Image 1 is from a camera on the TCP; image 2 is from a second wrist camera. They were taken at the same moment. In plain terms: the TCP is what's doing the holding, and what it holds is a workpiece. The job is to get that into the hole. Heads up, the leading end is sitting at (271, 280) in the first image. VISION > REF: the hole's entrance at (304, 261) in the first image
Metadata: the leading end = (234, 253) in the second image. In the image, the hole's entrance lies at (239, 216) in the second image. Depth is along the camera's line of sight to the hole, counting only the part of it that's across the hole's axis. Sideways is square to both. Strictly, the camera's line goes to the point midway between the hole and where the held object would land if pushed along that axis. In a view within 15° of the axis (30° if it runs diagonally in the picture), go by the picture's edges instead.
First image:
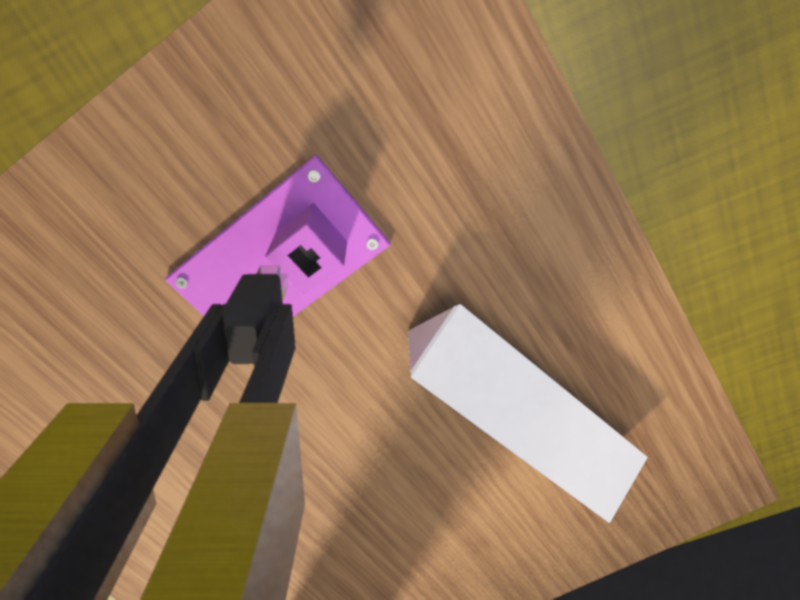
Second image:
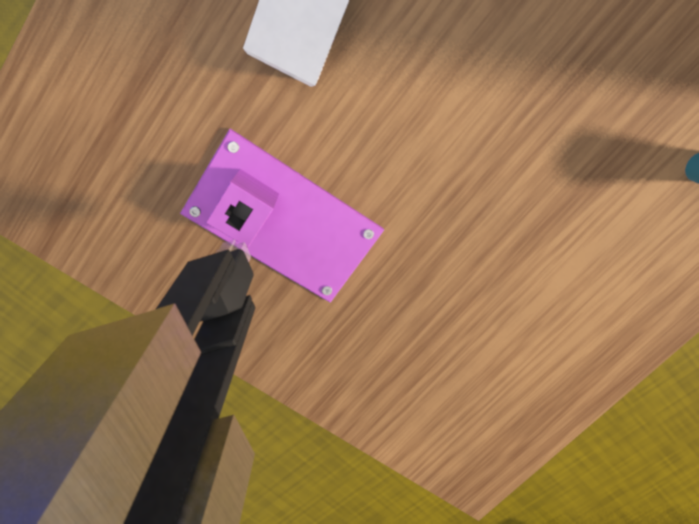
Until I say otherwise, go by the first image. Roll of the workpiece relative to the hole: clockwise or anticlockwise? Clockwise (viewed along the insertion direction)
clockwise
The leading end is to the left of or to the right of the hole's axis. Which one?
left
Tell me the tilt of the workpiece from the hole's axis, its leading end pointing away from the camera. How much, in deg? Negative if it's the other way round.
1
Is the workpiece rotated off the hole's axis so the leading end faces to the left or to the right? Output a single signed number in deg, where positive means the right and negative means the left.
1
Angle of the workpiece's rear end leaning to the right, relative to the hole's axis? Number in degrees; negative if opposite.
-1
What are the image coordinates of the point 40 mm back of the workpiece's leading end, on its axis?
(246, 337)
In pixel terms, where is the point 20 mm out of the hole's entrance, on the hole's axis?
(297, 284)
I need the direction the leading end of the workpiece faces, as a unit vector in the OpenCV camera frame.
[-0.02, -0.43, 0.90]
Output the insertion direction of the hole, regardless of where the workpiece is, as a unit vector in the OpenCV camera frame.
[-0.03, -0.45, 0.89]
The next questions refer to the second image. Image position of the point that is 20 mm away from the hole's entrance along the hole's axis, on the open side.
(230, 231)
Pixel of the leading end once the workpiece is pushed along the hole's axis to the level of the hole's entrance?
(242, 235)
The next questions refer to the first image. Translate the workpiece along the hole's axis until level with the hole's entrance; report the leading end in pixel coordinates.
(280, 257)
